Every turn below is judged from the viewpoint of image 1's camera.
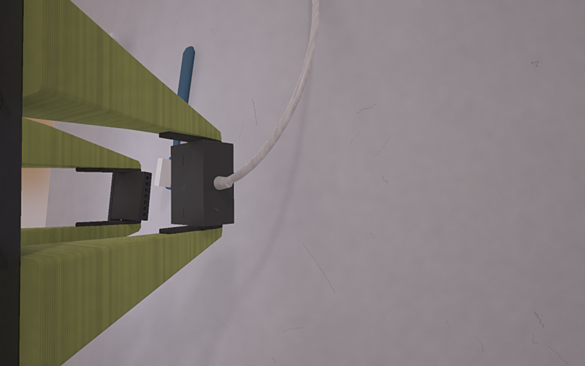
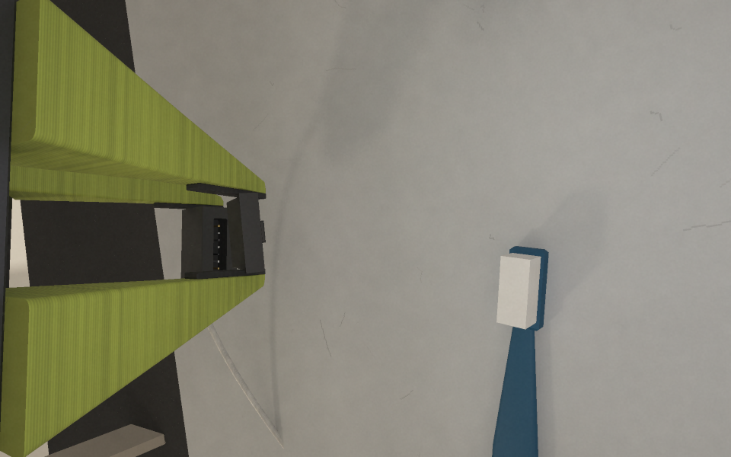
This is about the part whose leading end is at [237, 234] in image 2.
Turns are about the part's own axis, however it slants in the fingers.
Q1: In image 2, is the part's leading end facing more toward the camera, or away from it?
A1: Away

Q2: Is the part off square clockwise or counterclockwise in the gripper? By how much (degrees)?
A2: 6° clockwise

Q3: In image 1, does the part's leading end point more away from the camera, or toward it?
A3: Toward
